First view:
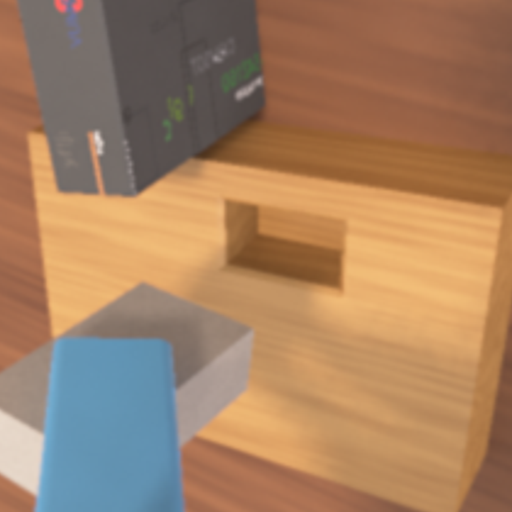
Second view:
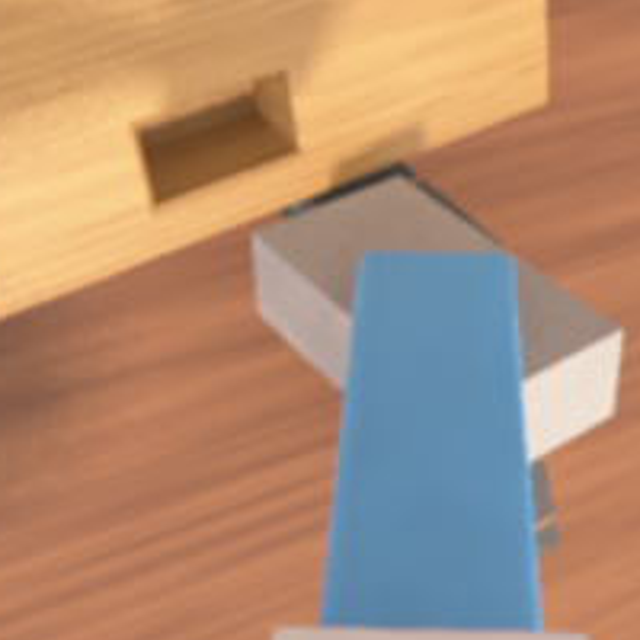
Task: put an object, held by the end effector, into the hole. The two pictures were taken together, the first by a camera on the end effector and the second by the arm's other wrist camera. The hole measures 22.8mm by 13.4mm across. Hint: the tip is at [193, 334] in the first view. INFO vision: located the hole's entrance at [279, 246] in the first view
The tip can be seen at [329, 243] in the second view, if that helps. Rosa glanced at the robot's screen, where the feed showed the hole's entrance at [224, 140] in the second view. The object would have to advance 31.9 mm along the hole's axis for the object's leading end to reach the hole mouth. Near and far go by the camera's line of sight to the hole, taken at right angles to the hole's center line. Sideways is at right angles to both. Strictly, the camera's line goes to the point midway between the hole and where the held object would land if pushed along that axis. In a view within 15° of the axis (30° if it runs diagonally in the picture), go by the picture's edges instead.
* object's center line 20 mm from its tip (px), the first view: [113, 394]
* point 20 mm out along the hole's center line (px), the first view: [228, 295]
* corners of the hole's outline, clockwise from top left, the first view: [222, 201], [341, 223], [337, 292], [222, 266]
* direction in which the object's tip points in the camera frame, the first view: [0.64, -0.42, 0.64]
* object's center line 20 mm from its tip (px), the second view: [432, 326]
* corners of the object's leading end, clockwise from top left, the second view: [251, 233], [399, 176], [399, 253], [258, 313]
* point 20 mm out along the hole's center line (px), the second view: [287, 205]
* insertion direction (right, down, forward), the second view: [-0.52, -0.46, 0.72]
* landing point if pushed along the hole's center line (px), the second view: [222, 135]
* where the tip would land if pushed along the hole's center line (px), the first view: [279, 250]

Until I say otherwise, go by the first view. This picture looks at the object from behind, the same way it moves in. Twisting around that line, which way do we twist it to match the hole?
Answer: Counterclockwise.

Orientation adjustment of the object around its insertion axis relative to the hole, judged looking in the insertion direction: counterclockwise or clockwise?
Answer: counterclockwise

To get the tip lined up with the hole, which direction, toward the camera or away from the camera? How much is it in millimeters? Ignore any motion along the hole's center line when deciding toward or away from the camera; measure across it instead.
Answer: 0.6 mm toward

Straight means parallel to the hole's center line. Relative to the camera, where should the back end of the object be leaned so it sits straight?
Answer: Toward the camera

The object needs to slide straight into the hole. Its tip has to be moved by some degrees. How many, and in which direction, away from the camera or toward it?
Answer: 3 degrees, away from the camera.

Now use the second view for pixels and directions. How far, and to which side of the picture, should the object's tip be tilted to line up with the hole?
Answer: 5° to the right

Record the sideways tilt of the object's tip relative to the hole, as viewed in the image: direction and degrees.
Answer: Left, 5°
